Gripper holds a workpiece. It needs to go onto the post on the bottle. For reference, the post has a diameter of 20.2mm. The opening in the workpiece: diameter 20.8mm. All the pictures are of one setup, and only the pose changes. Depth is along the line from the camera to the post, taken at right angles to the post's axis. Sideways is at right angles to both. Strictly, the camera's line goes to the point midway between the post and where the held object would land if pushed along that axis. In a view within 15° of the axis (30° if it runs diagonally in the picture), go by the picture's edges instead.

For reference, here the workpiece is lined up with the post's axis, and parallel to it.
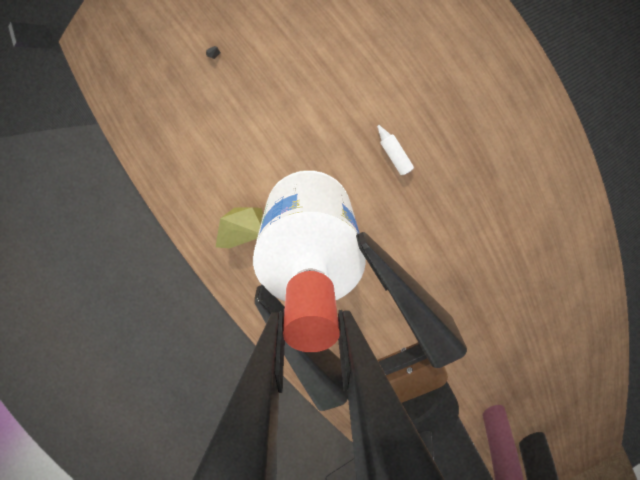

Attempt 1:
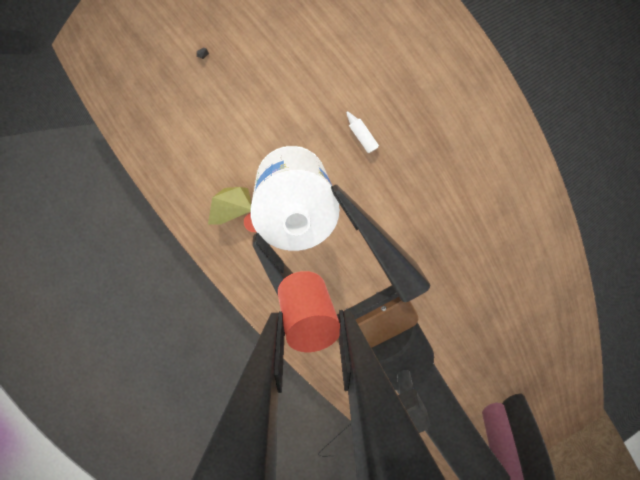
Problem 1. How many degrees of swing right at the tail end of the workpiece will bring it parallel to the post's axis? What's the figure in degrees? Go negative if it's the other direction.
-5
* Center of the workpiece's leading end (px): (301, 290)
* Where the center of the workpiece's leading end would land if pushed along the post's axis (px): (294, 228)

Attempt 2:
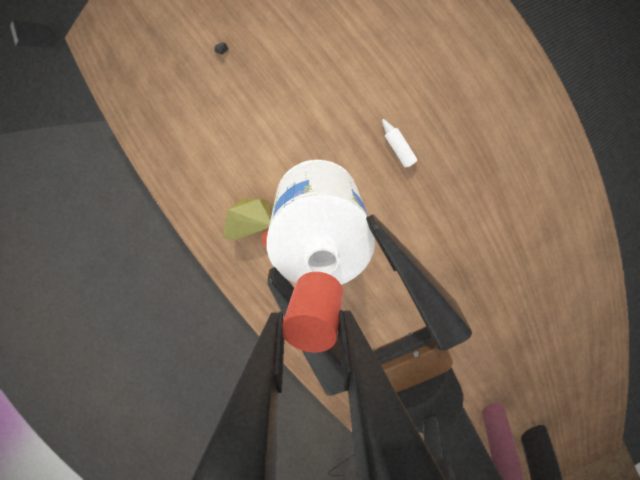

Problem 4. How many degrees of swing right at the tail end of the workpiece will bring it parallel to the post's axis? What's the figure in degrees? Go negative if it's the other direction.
11
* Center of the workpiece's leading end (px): (319, 290)
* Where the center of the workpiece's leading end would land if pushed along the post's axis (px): (317, 269)

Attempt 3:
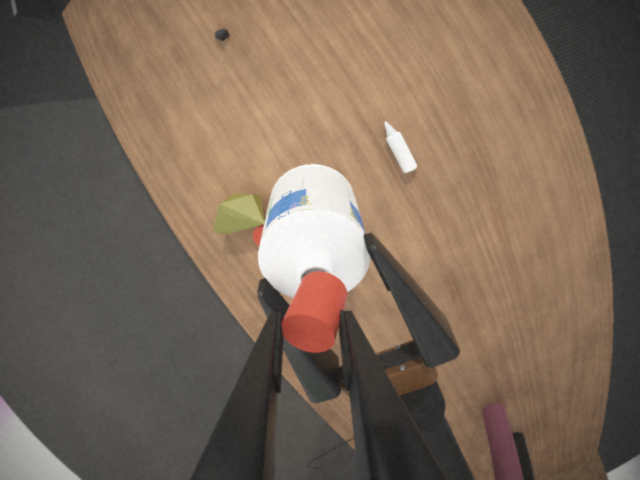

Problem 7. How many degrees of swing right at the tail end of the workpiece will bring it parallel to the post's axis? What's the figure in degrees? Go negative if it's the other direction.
16
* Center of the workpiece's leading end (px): (323, 290)
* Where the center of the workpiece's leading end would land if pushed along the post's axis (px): (322, 279)

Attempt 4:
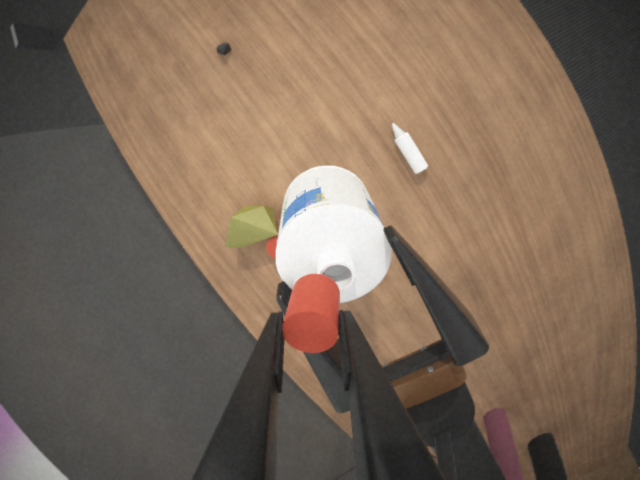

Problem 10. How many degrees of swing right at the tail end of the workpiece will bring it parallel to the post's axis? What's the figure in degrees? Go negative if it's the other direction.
7
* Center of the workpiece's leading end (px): (316, 293)
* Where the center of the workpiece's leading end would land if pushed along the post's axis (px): (316, 290)

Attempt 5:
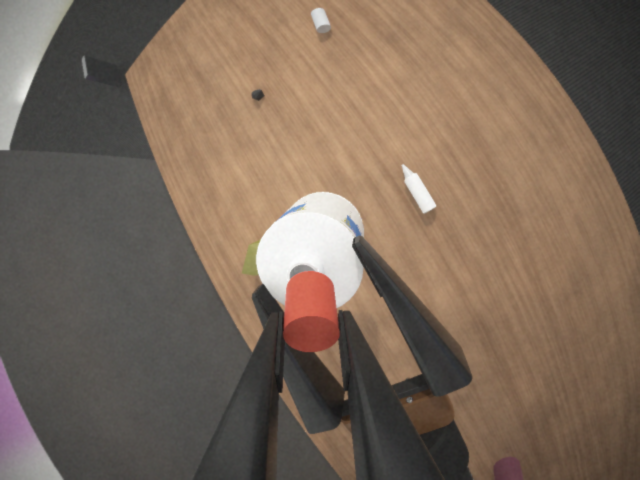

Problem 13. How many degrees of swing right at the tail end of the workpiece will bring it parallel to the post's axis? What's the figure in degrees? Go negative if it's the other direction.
-14
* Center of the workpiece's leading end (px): (310, 289)
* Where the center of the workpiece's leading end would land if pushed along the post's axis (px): (313, 281)

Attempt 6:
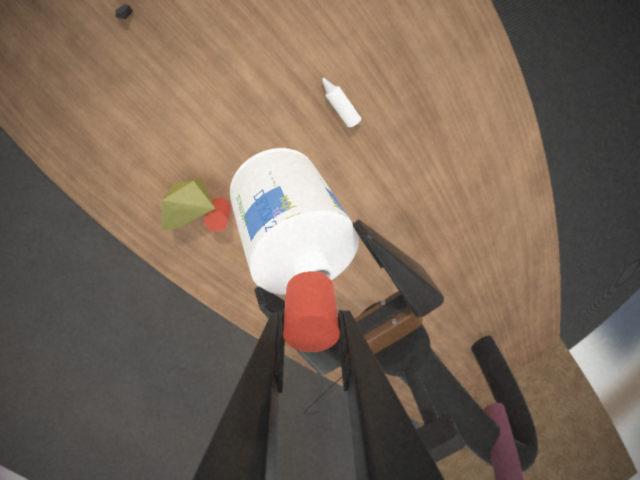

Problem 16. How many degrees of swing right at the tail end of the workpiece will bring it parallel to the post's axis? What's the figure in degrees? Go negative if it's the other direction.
14
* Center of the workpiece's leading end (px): (310, 289)
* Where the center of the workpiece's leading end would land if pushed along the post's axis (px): (306, 281)

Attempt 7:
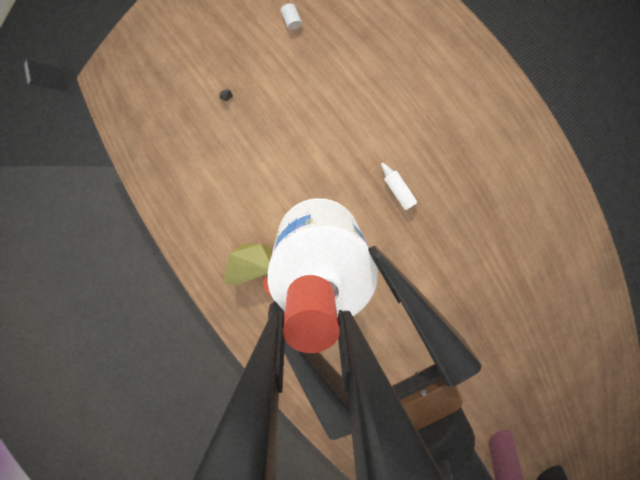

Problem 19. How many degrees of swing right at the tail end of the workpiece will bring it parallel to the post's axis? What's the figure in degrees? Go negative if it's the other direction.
0
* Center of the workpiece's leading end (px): (310, 295)
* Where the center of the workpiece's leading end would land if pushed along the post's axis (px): (310, 290)
